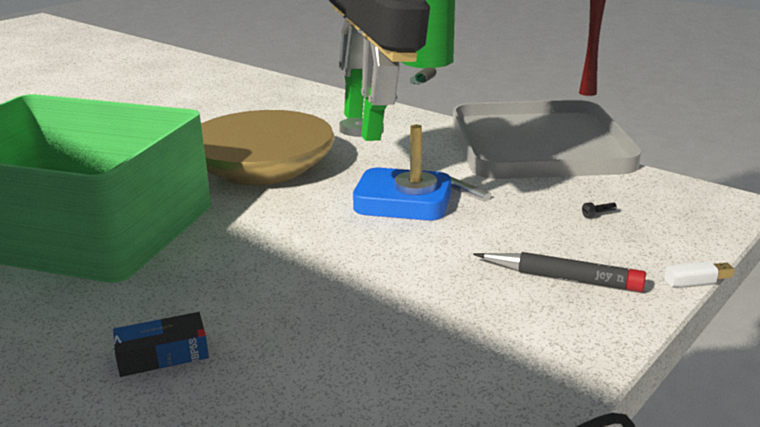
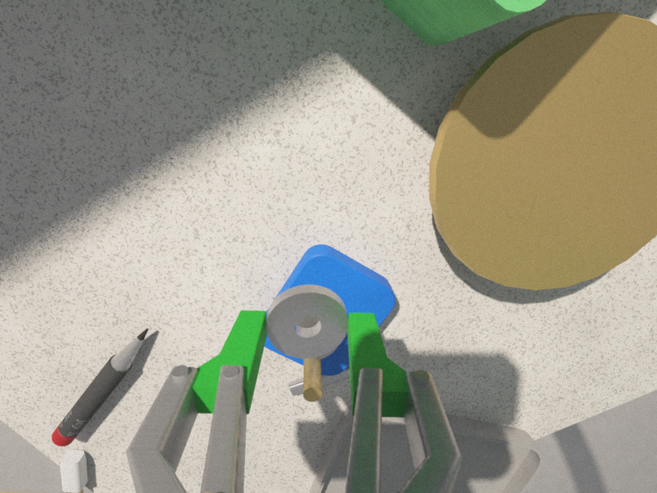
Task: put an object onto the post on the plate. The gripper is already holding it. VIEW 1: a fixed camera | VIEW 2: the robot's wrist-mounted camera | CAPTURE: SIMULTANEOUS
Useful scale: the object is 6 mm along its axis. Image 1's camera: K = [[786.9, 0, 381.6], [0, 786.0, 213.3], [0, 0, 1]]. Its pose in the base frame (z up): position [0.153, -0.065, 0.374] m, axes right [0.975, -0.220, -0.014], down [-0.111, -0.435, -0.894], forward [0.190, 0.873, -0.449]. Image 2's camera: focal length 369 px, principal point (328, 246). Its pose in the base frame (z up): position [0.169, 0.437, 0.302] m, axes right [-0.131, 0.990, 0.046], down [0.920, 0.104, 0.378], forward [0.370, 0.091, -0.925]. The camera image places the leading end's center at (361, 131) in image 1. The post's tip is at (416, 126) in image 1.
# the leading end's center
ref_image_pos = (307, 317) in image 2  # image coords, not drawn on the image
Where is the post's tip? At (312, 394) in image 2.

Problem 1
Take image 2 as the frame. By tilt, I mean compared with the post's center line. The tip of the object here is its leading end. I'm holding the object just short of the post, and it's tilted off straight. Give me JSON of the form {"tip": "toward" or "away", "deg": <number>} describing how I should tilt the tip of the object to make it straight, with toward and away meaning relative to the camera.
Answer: {"tip": "away", "deg": 4}

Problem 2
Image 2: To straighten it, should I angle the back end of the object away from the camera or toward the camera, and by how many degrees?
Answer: Toward the camera, 4 degrees

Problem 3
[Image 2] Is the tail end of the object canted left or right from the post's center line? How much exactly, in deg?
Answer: 4 degrees right

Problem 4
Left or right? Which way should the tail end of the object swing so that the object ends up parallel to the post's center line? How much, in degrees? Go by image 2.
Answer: 4 degrees left

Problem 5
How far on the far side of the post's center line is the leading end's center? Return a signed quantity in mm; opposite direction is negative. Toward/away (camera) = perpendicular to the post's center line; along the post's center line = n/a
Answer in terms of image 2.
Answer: -42.0
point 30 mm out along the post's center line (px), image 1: (416, 86)
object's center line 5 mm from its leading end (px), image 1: (361, 124)
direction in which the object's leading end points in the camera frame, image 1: [-0.03, 0.93, 0.37]
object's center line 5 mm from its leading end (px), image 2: (307, 326)
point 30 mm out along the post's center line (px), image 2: (312, 455)
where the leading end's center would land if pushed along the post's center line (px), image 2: (307, 314)
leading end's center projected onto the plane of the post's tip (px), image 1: (361, 134)

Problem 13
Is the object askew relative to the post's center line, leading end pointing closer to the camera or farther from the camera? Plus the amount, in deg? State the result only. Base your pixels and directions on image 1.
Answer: 5 degrees closer

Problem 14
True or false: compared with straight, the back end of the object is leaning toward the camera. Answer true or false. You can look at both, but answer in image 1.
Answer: false
